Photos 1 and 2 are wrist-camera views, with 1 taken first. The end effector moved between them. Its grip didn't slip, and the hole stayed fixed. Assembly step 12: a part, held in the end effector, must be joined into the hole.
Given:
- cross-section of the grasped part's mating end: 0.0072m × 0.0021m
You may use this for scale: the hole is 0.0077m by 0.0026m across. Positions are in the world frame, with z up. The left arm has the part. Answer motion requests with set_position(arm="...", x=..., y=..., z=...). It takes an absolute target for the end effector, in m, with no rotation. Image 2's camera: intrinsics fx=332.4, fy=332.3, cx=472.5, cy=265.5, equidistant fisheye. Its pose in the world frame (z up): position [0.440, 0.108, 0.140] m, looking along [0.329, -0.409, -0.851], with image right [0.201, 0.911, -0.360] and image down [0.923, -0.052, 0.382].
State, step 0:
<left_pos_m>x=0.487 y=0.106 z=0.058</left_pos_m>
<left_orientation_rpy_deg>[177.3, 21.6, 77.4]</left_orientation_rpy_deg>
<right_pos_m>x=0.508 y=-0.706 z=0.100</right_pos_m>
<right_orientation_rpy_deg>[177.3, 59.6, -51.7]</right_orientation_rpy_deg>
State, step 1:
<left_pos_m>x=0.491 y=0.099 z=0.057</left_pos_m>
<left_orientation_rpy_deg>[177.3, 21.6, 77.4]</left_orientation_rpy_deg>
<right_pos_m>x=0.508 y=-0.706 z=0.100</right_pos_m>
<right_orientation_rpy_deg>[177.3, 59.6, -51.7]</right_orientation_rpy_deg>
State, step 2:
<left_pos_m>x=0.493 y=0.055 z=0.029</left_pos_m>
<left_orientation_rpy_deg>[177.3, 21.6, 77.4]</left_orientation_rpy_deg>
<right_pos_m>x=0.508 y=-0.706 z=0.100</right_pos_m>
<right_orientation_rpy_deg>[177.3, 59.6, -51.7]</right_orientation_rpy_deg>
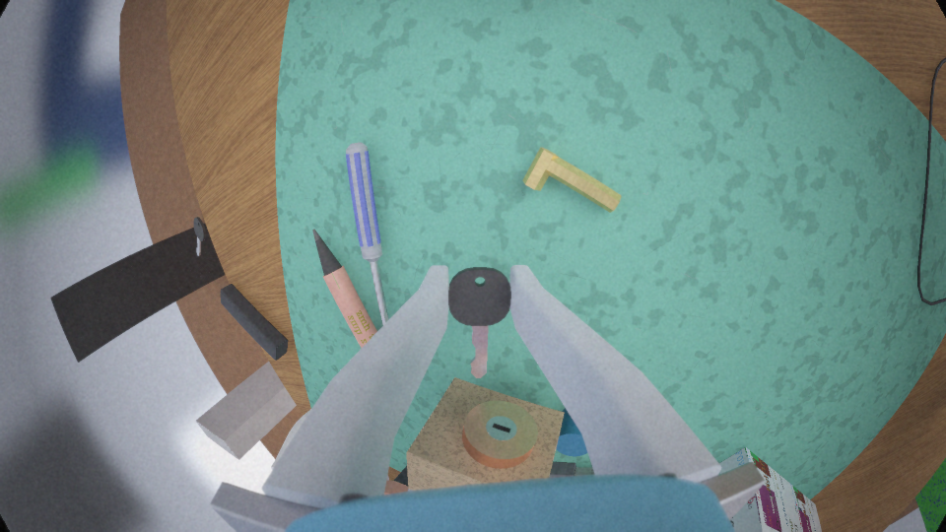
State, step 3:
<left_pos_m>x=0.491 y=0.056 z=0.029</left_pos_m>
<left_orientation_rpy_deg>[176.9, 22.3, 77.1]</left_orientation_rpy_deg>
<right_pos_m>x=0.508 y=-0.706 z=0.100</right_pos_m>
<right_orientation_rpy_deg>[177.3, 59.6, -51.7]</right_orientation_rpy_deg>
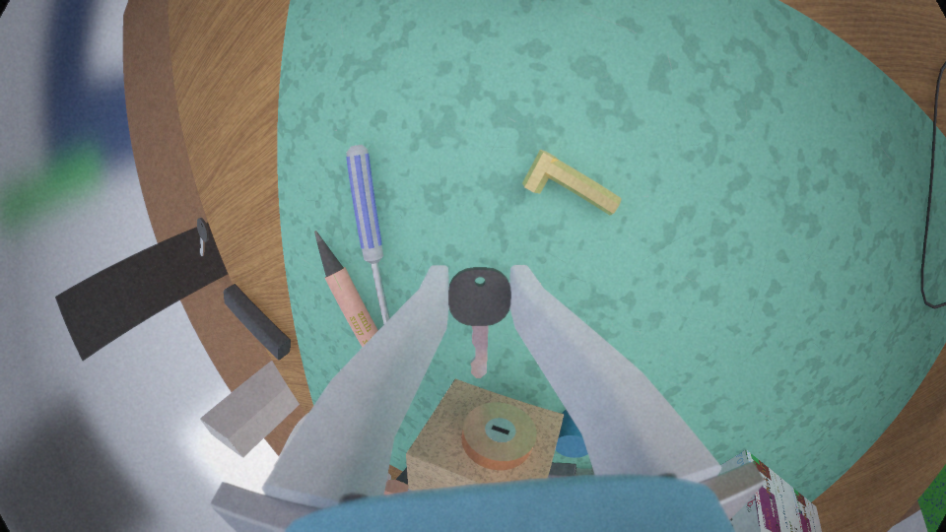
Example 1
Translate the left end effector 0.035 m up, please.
set_position(arm="left", x=0.491, y=0.056, z=0.064)
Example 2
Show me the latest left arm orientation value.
[176.9, 22.3, 77.1]
